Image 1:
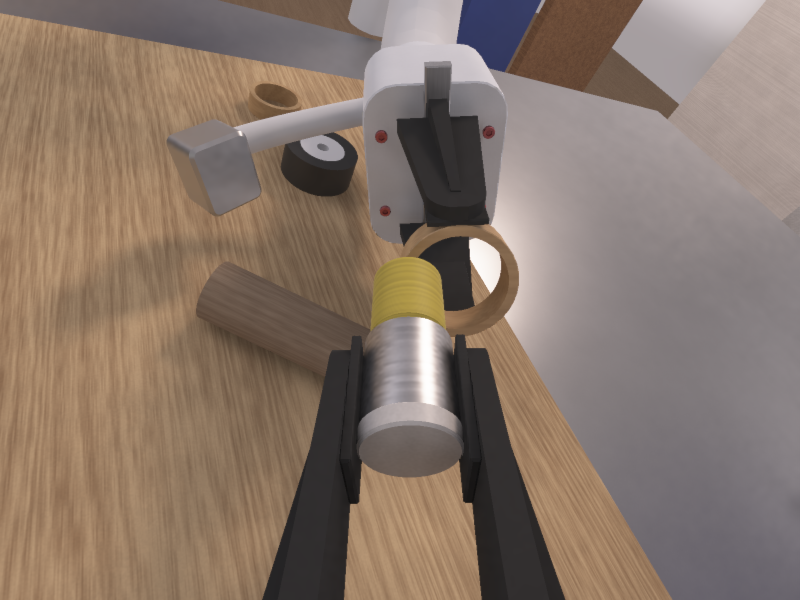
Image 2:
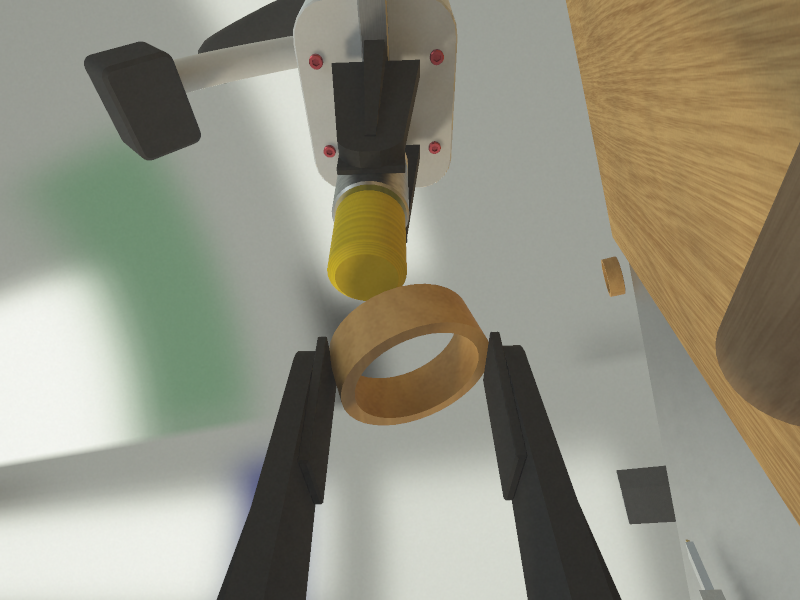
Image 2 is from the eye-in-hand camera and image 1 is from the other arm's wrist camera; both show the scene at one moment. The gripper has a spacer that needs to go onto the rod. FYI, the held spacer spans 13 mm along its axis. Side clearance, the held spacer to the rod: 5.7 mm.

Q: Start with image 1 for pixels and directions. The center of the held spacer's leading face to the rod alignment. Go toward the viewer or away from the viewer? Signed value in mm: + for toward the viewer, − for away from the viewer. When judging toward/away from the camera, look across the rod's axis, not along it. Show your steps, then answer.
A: Image 1: leading end at (458, 284), rod at (407, 279)
Image 2: leading end at (400, 339), rod at (366, 278)
Let g be the gap along the axis, d the offset away from image 1's camera, and s the offset to the right in image 1
s ≈ 14.7 mm
In image 1 it looks -1.9 mm out along the axis: 0.65 g - 0.76 d + 0.07 s = -1.9
In image 2 it looks 9.3 mm across the axis (right is positive): 1.0 d + 0.04 s = 9.3
Solving: g = 5.7 mm, d = 8.7 mm
So: 8.7

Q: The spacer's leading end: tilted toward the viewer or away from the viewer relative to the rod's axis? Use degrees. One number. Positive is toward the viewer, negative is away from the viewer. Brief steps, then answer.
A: Leading end at (458, 284)
10 mm back along its center line: (455, 272)
If it were straight, that would be at (455, 263)
The difference has a component of 7.5 px away from the viewer
At about 2.43 px/mm, that's 7.5 / 2.43 = 3.1 mm
Its back end leans asin(3.1 / 10) = 18° that way, so its leading end points toward the viewer
So: 18
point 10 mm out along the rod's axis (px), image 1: (407, 257)
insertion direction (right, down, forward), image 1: [0.00, 0.68, -0.73]
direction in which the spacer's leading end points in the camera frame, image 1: [-0.01, 0.42, -0.91]
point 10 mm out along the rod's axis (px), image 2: (364, 310)
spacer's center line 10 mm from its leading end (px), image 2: (414, 369)
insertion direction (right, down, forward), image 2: [-0.01, -0.71, 0.70]
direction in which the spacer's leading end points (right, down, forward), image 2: [-0.32, -0.67, 0.67]
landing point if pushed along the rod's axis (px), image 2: (400, 321)
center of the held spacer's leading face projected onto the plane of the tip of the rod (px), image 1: (460, 297)

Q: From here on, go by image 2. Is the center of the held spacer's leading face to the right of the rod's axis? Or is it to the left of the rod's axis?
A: right

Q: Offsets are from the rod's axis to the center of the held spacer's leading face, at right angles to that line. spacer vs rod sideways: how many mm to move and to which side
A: 8.5 mm, left
